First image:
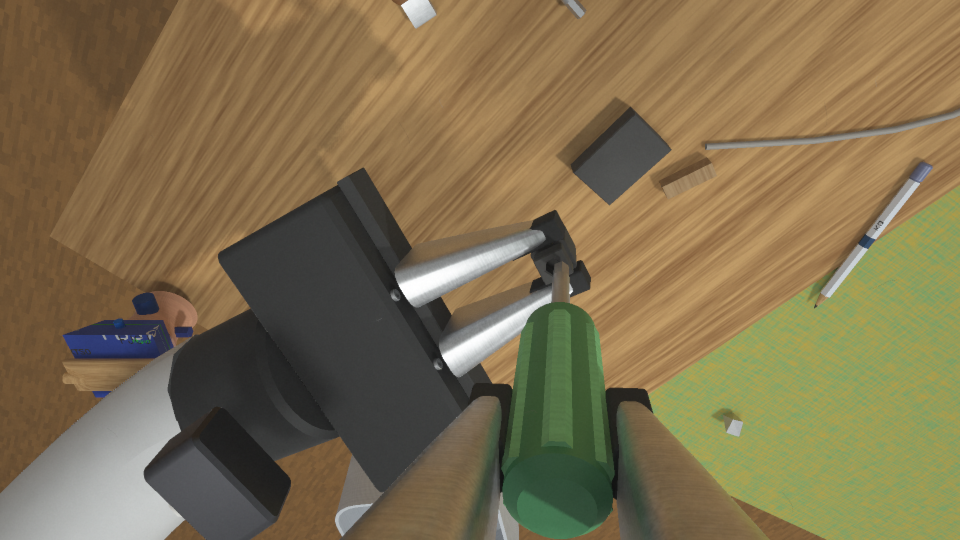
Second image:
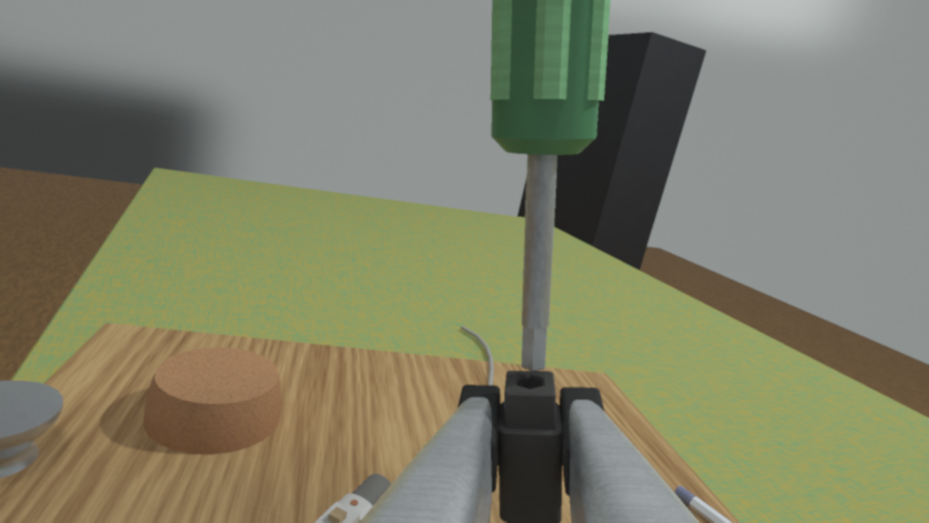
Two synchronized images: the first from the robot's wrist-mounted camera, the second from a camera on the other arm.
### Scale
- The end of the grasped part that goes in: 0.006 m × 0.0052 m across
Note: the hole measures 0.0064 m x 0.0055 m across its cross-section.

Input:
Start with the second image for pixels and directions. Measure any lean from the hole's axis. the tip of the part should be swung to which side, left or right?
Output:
right
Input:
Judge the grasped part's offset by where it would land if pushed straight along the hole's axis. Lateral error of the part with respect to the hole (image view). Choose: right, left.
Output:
Right
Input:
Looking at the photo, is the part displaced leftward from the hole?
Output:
No
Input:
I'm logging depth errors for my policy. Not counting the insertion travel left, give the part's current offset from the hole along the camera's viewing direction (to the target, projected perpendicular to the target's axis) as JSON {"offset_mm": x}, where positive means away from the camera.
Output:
{"offset_mm": 2.8}
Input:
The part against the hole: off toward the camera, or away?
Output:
away
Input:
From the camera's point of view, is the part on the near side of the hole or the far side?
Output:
The far side.
